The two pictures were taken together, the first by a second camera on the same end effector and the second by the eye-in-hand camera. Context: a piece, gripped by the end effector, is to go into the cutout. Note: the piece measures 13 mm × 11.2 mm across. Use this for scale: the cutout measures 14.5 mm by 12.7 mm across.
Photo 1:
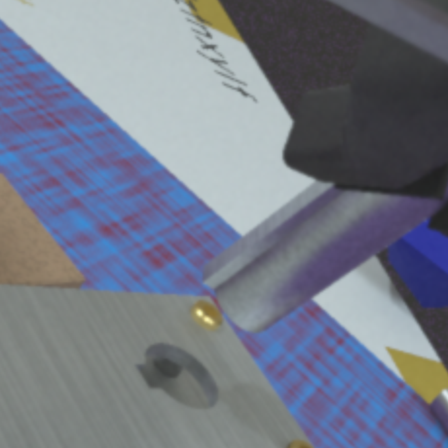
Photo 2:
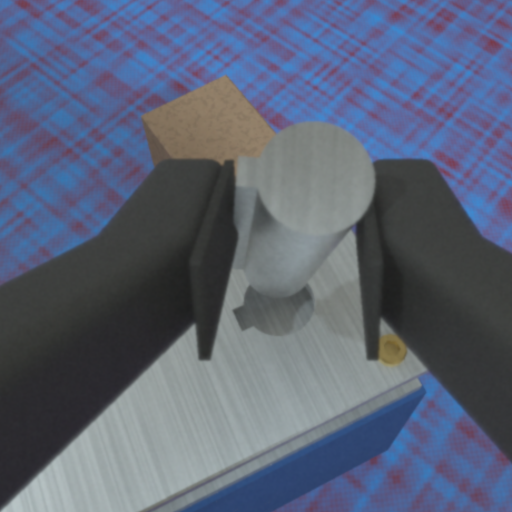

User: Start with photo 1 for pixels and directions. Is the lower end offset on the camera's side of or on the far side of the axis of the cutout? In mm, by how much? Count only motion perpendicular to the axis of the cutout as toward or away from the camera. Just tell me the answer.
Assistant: camera's side, 0.3 mm

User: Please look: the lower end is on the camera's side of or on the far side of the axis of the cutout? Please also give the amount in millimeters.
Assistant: camera's side, 0.3 mm

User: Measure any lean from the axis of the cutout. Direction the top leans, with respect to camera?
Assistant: Toward the camera.

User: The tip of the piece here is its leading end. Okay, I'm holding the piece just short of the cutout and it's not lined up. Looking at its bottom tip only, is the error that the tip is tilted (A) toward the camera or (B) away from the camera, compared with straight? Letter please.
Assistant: B

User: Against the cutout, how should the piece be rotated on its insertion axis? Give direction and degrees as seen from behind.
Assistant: Anticlockwise 27.1°

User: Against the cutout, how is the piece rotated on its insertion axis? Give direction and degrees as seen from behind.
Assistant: Clockwise 27.1°

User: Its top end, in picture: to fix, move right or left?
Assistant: left
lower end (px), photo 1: (243, 296)
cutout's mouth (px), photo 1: (182, 375)
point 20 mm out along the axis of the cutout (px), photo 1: (261, 277)
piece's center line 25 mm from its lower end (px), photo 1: (370, 205)
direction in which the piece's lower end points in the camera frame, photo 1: [-0.67, 0.54, 0.51]
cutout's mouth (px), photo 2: (279, 302)
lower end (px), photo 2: (278, 262)
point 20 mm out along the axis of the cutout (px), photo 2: (280, 250)
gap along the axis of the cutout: 16.2 mm
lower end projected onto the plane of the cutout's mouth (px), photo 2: (277, 302)
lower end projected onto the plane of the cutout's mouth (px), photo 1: (180, 375)
